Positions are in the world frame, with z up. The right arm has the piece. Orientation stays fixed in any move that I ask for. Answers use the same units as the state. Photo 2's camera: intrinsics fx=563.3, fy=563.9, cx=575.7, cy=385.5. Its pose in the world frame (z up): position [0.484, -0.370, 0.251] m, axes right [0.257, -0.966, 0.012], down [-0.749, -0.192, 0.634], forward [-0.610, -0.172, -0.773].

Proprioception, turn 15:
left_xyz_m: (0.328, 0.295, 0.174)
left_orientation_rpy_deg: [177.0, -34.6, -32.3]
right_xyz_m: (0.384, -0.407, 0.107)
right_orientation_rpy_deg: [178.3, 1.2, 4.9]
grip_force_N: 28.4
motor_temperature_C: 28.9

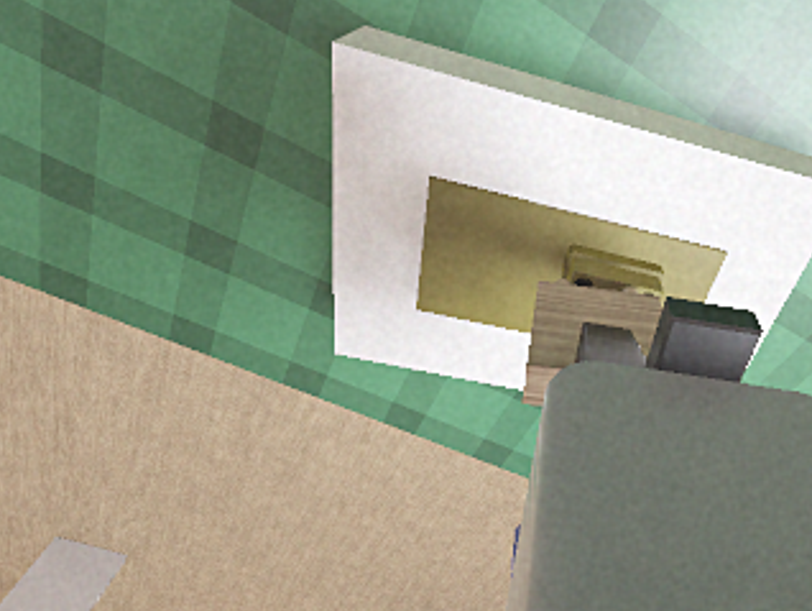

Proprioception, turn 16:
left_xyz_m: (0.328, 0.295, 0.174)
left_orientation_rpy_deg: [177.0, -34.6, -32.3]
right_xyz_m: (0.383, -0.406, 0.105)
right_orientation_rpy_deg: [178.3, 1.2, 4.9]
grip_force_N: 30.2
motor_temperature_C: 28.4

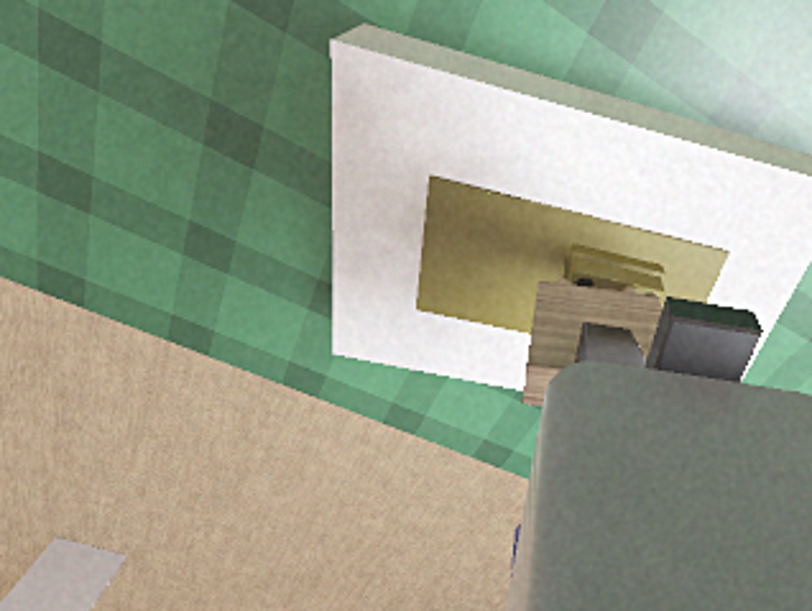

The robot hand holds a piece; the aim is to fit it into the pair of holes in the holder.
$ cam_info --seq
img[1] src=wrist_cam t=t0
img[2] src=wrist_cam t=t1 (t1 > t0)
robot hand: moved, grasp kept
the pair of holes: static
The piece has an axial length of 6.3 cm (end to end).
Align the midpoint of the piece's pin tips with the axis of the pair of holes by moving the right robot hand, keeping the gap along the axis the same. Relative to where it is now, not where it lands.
(0.000, -0.008, 0.000)
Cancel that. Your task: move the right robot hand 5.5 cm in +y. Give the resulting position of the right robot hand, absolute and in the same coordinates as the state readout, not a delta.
(0.383, -0.351, 0.105)
